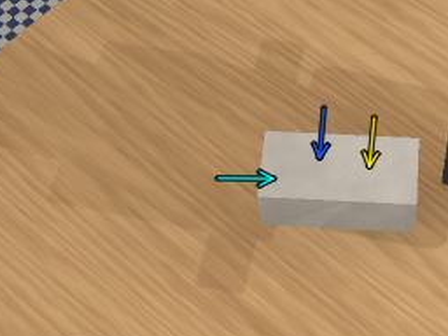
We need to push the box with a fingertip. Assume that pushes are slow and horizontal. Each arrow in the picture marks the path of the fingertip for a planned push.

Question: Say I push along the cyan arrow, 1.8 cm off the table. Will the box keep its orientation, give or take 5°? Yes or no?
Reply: Yes

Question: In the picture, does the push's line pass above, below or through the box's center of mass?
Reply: Through it

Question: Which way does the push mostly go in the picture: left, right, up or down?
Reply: right

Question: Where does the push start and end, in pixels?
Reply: From [217, 178] to [273, 178]
